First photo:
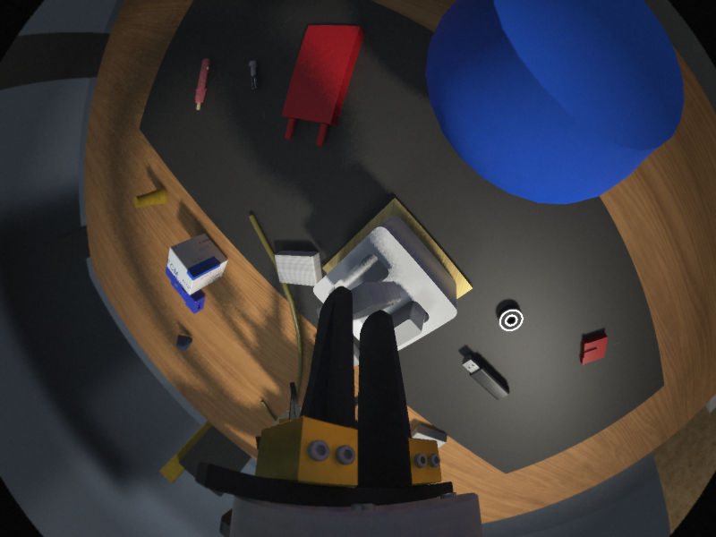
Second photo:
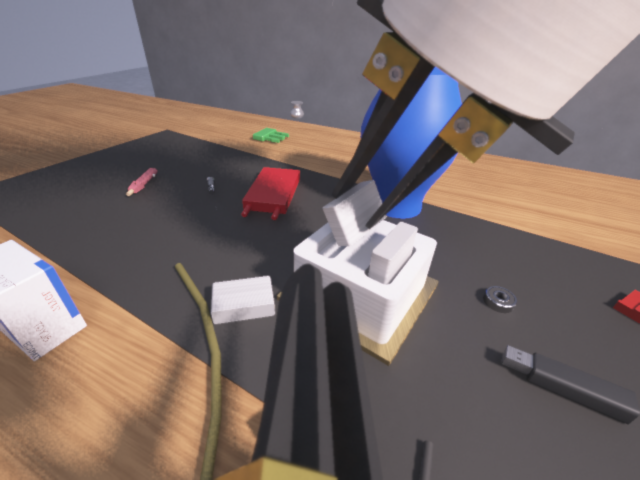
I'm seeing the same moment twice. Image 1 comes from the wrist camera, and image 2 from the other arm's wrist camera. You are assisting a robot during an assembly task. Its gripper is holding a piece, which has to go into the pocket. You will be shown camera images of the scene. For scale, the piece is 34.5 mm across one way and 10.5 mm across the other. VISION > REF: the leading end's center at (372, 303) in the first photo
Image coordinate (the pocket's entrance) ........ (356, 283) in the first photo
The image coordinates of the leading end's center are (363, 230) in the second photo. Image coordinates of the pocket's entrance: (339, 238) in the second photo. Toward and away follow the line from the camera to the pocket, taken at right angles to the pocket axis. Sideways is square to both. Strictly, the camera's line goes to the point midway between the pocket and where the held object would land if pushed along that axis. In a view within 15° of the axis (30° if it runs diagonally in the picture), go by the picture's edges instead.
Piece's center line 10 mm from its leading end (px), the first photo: (360, 305)
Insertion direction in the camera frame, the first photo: [0.34, -0.37, 0.87]
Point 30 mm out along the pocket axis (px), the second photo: (343, 192)
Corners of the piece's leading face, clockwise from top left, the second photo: (337, 246), (374, 217), (388, 216), (350, 246)
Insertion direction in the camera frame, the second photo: [-0.03, 0.81, 0.58]
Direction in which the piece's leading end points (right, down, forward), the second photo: [0.38, 0.87, 0.30]
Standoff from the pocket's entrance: 8.3 mm
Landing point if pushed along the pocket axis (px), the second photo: (361, 242)
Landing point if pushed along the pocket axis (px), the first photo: (376, 295)
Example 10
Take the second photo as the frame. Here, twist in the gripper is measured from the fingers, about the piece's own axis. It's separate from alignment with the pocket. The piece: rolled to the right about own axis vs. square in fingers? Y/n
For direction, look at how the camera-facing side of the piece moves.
No
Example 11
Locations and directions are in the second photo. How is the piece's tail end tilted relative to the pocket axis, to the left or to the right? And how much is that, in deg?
26° left
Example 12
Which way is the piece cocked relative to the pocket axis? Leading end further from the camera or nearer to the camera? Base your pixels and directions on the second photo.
Nearer
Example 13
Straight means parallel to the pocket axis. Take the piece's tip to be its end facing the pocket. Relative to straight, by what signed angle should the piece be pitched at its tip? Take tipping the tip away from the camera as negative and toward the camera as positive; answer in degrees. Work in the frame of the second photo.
-13°
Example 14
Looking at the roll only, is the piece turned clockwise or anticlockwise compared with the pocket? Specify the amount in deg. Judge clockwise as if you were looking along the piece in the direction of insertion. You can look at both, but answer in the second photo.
9° clockwise
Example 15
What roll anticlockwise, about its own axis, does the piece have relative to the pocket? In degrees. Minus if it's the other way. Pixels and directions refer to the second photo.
-9
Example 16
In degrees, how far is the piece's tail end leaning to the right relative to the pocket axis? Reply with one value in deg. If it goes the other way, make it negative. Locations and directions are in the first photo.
-28
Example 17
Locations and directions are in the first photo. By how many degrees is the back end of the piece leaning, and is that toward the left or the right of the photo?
28°, toward the left.
